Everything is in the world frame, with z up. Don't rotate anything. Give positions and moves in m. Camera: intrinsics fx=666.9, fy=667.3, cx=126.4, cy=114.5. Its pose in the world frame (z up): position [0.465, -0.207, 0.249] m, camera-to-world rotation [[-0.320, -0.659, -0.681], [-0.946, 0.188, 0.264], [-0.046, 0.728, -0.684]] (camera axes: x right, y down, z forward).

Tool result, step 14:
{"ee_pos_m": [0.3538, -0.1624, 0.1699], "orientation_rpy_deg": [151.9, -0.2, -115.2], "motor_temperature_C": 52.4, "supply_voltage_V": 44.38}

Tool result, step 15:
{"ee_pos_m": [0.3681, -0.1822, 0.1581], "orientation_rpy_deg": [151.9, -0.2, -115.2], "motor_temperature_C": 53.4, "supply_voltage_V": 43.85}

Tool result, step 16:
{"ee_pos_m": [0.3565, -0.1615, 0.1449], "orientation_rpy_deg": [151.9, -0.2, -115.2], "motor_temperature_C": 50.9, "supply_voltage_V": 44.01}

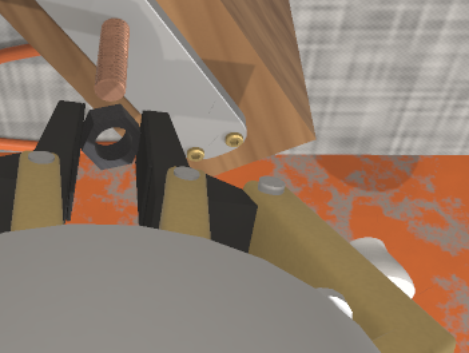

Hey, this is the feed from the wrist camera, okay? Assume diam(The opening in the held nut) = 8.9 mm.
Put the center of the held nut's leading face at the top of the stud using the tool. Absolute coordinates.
[0.3578, -0.1617, 0.1334]
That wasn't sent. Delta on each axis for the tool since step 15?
[-0.0116, 0.0207, -0.0132]
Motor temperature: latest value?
50.9 C
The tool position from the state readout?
[0.3565, -0.1615, 0.1449]
